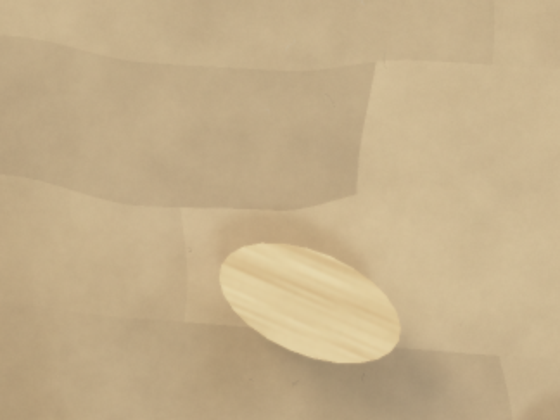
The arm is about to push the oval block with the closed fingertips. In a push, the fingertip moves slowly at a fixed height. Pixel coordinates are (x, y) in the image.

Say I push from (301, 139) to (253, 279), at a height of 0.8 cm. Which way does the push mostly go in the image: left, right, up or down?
down

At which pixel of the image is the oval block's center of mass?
(308, 302)

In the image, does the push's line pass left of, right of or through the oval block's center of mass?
Left of it

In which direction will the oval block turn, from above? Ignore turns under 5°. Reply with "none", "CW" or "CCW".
CCW
